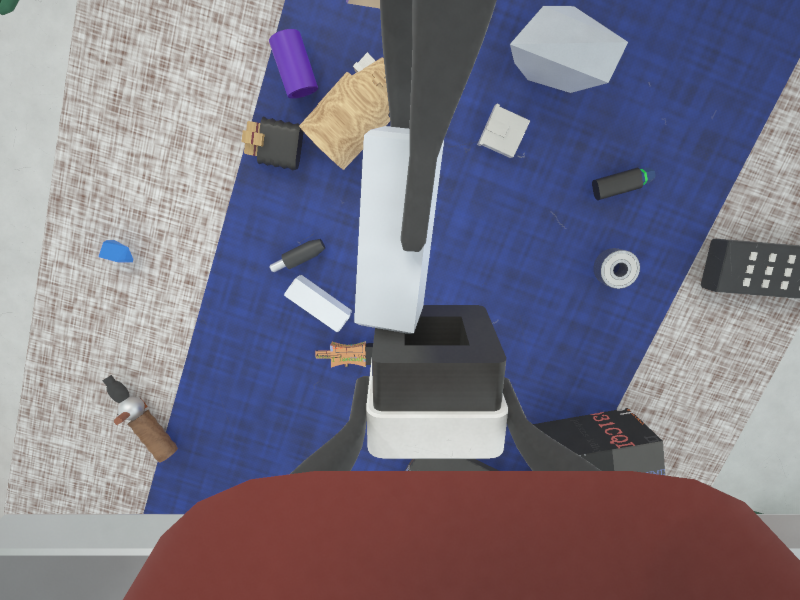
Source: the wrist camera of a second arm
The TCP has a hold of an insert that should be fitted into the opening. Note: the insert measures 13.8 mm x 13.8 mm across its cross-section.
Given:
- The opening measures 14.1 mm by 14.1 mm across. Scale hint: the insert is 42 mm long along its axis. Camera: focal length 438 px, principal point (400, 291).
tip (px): (390, 317)
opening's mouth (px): (434, 330)
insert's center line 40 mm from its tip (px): (405, 144)
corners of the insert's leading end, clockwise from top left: (372, 303), (418, 311), (409, 334), (359, 324)
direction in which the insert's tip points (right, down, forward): [-0.09, 0.90, 0.42]

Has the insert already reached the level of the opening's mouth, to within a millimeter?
yes
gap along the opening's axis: 1 mm
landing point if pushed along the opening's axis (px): (390, 320)
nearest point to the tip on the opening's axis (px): (434, 327)

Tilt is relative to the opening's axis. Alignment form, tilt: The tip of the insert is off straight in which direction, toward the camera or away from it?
The tip is off straight by 2° away from the camera.

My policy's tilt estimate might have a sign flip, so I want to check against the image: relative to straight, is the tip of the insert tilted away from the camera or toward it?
The tip is tilted away from the camera.

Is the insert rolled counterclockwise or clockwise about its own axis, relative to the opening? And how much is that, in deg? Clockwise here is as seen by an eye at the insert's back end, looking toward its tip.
clockwise, 11°

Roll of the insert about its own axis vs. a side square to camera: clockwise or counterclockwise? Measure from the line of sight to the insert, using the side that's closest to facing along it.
clockwise

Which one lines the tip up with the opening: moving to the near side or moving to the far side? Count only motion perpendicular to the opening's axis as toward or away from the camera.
near side

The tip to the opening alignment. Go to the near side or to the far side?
near side

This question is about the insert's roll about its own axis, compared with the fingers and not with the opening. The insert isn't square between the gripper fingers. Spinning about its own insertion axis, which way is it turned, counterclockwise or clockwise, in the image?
clockwise

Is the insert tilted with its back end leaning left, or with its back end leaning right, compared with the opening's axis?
right
